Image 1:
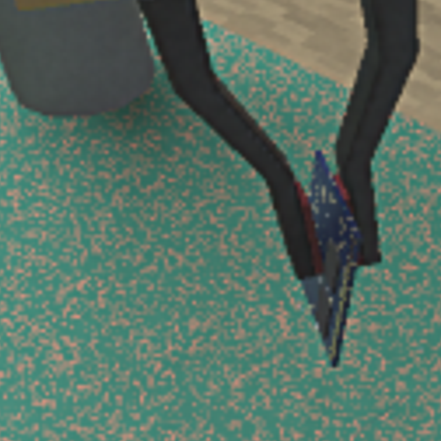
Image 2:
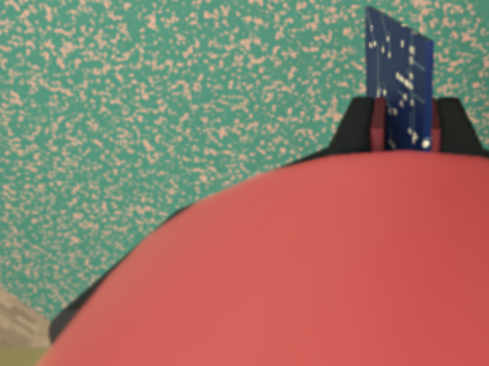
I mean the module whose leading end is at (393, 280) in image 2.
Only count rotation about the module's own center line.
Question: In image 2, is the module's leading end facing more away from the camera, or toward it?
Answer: away
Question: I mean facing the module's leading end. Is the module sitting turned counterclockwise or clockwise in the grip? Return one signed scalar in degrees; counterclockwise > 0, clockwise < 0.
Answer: -20
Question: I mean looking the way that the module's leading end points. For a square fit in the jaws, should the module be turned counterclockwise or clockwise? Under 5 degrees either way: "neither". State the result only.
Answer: clockwise
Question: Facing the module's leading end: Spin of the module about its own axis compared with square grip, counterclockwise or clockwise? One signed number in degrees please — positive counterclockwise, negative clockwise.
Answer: -20
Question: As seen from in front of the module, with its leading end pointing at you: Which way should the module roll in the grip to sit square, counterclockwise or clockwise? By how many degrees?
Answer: counterclockwise, 20 degrees
